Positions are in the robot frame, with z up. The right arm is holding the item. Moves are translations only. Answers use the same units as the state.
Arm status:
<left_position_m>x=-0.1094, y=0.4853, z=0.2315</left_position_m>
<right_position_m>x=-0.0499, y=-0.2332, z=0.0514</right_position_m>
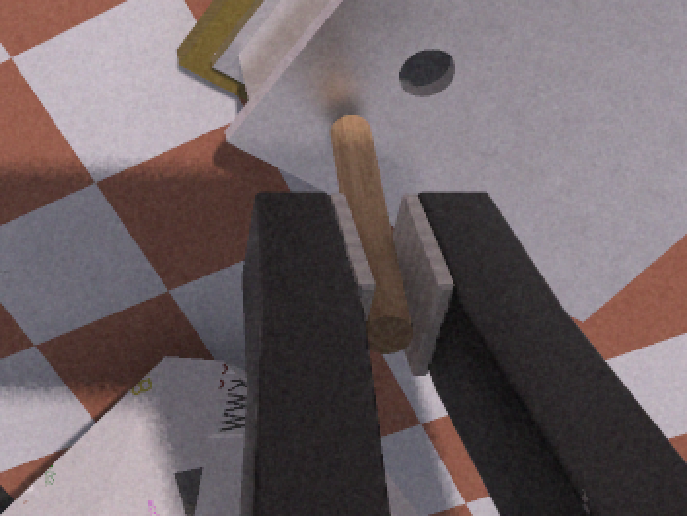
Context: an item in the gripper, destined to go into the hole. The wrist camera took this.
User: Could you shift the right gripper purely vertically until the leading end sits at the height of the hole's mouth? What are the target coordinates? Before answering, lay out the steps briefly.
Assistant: Now at x=-0.0499, y=-0.2332, z=0.0514
Move by x=0.0000, y=0.0000, z=-0.0022
x: -0.0499 + 0.0000 = -0.0499
y: -0.2332 + 0.0000 = -0.2332
z: 0.0514 - 0.0022 = 0.0492
Answer: x=-0.0499, y=-0.2332, z=0.0492
